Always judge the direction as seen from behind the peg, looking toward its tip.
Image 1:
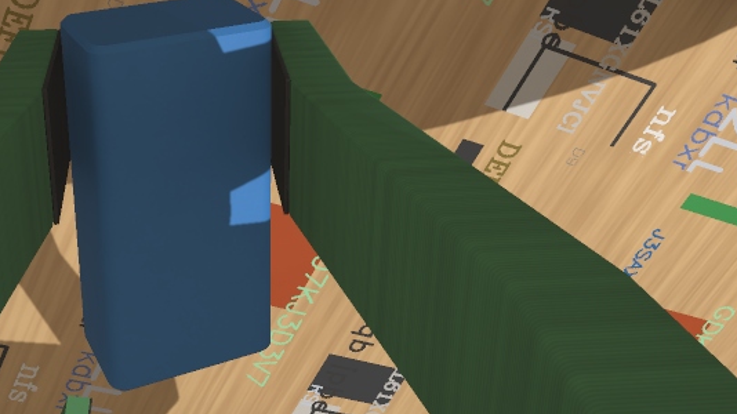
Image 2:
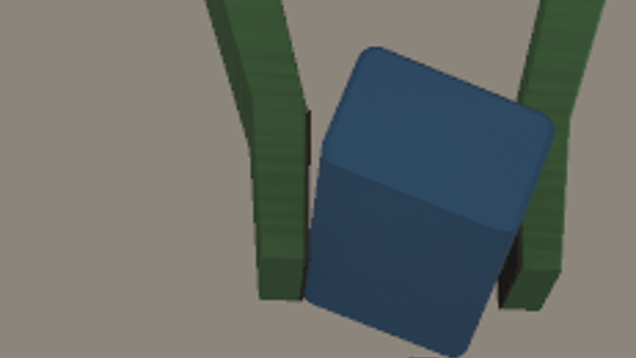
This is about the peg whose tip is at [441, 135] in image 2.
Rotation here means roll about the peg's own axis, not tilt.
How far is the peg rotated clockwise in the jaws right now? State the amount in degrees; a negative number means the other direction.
-20
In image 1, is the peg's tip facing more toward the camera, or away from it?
away
